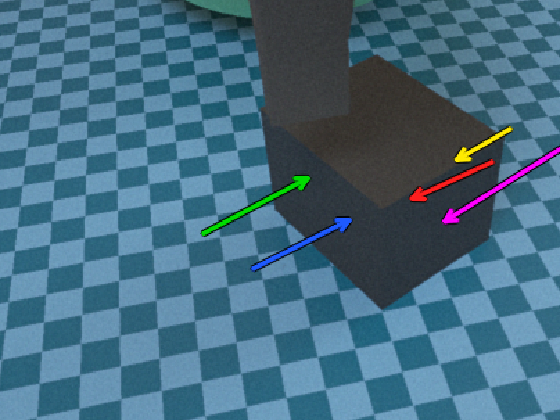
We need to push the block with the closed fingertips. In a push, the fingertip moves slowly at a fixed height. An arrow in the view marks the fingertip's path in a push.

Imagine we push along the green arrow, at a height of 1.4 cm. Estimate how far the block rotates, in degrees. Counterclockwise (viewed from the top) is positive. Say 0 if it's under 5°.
-27
